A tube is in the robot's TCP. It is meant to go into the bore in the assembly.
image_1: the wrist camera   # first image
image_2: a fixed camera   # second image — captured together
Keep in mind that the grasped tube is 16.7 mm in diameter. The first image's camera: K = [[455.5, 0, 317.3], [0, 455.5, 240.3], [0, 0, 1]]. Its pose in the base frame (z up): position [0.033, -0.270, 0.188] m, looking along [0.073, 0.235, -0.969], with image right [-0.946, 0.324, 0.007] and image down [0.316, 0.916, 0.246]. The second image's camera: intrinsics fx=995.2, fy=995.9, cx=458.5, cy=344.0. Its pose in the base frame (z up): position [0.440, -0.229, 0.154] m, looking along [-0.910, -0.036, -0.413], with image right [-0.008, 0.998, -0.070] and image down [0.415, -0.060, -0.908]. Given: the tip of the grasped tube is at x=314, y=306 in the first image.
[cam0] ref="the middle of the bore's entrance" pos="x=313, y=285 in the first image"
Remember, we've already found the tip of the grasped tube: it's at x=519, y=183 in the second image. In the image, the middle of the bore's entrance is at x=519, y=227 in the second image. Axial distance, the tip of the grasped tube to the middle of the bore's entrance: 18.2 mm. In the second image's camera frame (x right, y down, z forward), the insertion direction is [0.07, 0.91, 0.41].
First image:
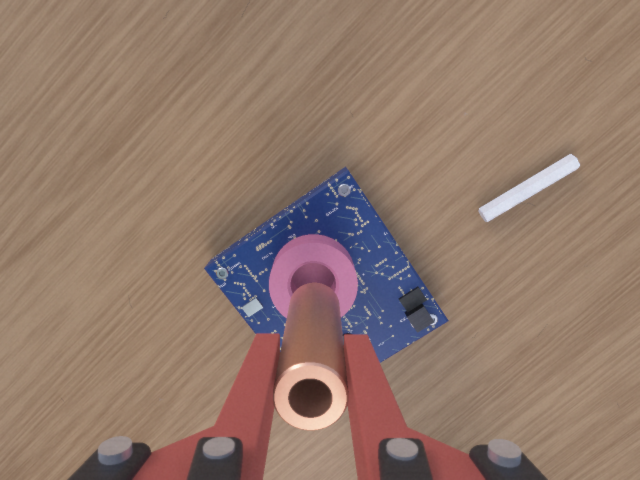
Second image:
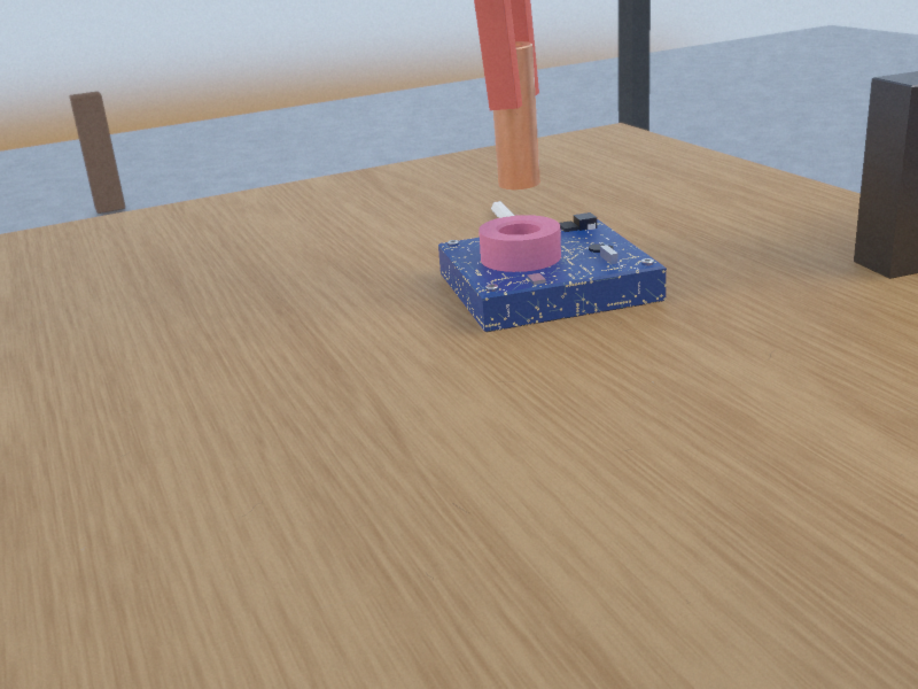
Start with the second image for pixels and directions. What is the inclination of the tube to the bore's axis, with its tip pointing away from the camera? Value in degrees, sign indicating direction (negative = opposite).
1
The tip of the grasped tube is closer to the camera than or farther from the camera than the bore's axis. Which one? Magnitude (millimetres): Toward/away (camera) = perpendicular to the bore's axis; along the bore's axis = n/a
Farther, 0.2 mm
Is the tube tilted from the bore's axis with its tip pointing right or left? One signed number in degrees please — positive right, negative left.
1
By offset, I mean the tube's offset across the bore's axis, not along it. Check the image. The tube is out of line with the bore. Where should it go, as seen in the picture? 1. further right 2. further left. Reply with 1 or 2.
2
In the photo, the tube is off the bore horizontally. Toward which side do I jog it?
The left side
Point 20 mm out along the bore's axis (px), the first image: x=313, y=306
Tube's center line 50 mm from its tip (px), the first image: x=310, y=389
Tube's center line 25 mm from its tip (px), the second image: x=515, y=121
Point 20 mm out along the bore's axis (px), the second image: x=517, y=179
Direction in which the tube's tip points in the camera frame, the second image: [0.09, 0.90, 0.42]
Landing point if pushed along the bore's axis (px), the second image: x=521, y=227
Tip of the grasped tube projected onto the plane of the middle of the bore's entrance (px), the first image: x=314, y=287
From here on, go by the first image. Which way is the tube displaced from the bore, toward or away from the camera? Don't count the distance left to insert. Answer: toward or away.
away
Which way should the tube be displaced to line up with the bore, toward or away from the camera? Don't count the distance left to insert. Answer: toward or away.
toward
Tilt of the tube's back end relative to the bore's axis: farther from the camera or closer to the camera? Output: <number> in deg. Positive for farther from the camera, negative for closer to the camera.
-1
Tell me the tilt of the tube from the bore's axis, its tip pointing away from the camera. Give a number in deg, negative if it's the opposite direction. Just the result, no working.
1
